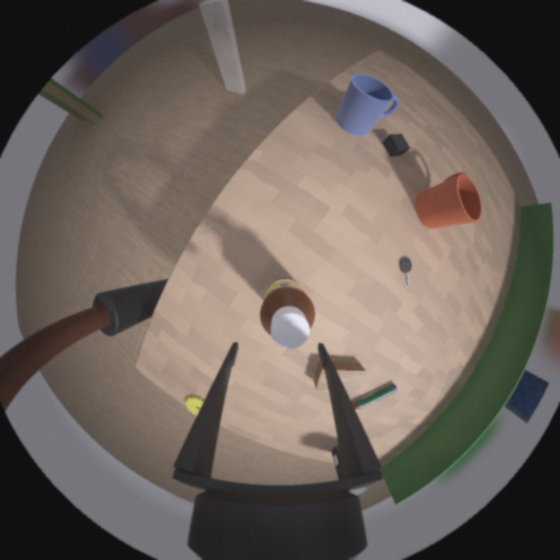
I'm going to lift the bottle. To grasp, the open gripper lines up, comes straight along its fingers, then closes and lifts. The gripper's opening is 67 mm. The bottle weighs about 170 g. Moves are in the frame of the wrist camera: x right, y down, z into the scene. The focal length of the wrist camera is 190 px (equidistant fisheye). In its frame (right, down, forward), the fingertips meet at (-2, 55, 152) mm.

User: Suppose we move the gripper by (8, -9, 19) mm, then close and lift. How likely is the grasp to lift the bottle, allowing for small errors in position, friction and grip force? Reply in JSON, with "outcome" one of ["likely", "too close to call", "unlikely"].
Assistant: {"outcome": "unlikely"}

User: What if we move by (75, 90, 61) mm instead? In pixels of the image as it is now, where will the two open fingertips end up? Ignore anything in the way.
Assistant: (310, 392) and (358, 387)

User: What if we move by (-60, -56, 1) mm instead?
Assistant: (174, 279) and (245, 279)

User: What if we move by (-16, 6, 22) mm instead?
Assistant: (227, 342) and (296, 344)

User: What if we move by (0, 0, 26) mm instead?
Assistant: (244, 336) and (312, 336)

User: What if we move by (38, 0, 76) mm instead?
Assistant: (282, 324) and (335, 323)

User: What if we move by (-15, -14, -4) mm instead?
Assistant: (219, 329) and (301, 331)

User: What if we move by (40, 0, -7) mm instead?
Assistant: (285, 348) and (363, 344)

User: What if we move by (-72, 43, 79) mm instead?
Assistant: (201, 351) and (249, 355)
